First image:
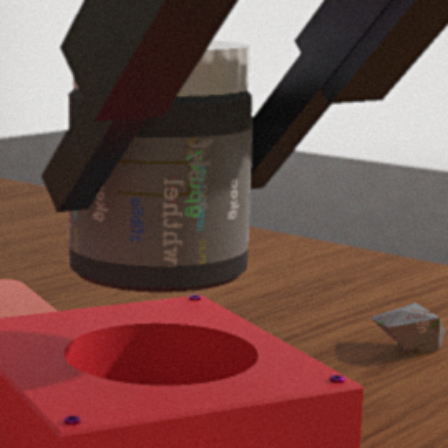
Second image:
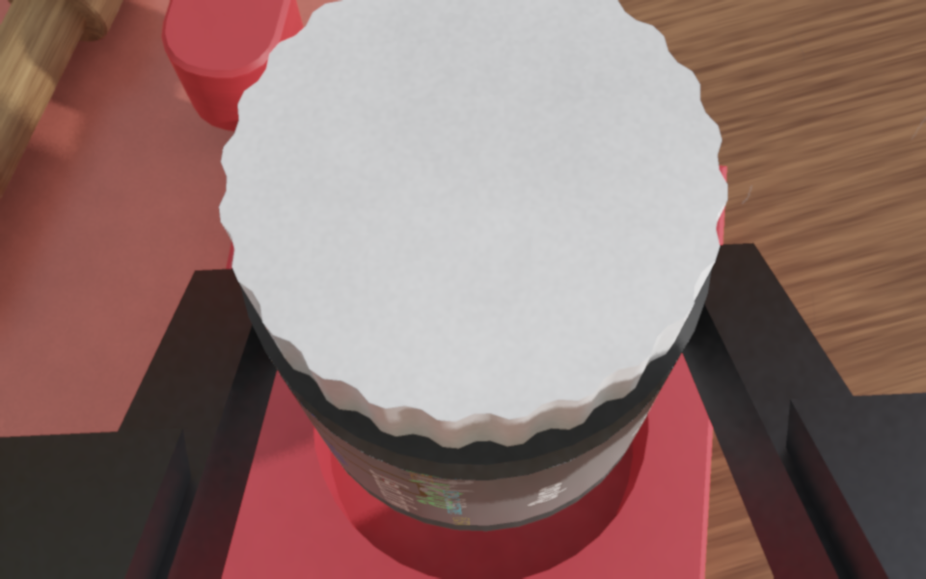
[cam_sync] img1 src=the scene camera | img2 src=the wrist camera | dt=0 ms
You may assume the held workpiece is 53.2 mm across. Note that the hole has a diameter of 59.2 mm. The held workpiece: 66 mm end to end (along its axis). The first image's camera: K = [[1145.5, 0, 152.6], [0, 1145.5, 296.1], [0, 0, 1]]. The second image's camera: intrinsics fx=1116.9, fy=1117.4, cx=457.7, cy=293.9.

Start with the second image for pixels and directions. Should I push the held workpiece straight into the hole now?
Yes. It's lined up and straight, so push it straight in.
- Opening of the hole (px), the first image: (161, 351)
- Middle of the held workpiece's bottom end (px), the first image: (158, 270)
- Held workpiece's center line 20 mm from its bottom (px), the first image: (159, 204)
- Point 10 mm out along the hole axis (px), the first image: (161, 320)
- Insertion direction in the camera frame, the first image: [-0.01, 0.96, 0.27]
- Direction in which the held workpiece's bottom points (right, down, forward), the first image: [-0.01, 0.96, 0.27]
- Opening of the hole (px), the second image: (480, 411)
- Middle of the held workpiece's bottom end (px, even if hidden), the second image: (477, 359)
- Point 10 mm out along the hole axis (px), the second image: (479, 396)
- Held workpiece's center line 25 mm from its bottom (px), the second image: (476, 307)
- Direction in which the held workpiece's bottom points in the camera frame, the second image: [0.03, 0.34, 0.94]
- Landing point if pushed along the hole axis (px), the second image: (478, 399)
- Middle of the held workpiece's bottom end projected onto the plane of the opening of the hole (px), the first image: (157, 350)
